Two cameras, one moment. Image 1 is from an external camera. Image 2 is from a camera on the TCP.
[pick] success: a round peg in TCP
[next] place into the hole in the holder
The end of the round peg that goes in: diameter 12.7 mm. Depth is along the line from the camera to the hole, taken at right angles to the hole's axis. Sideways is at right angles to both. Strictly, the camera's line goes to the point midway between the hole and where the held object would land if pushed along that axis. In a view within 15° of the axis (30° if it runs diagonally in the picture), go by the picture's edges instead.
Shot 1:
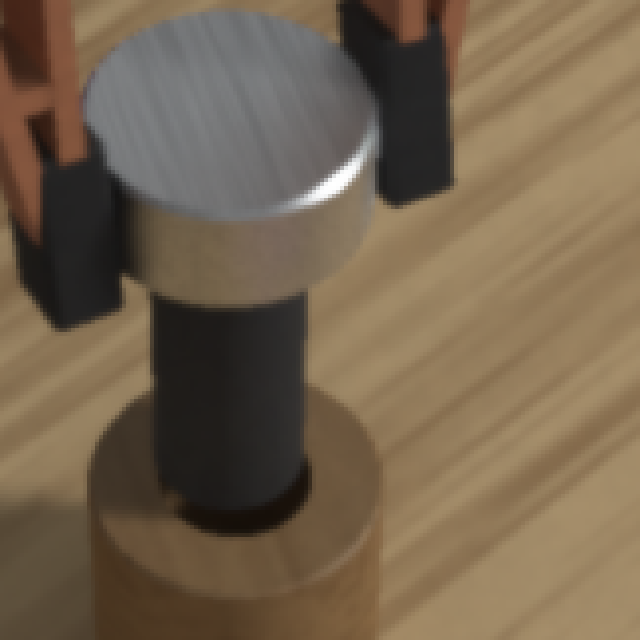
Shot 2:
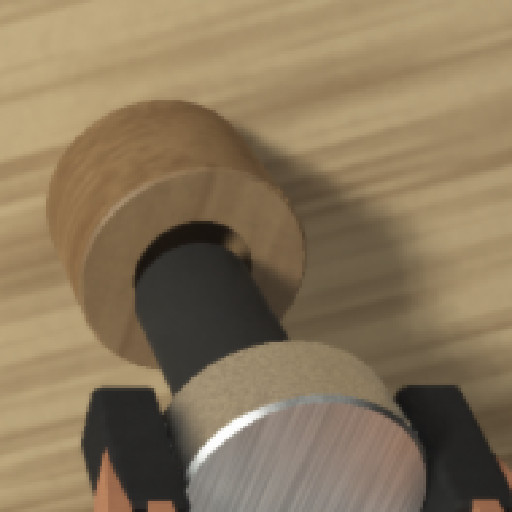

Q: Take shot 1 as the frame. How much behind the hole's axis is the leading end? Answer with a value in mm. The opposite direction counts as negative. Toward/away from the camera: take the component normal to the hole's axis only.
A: 1.6
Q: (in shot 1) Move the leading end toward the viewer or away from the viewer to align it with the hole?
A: toward
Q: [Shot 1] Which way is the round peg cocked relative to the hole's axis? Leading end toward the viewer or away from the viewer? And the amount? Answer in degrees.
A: toward, 1°
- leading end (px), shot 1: (228, 450)
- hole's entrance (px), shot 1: (235, 478)
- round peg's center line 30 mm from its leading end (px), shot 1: (228, 199)
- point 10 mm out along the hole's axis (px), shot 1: (235, 400)
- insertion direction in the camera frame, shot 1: [-0.01, 0.61, 0.79]
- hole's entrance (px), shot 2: (192, 274)
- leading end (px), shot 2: (192, 294)
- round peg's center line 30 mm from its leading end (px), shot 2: (270, 444)
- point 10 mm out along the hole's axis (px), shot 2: (216, 317)
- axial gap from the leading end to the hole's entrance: 1.7 mm
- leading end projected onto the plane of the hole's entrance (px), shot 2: (188, 287)
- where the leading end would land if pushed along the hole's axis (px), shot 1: (228, 463)
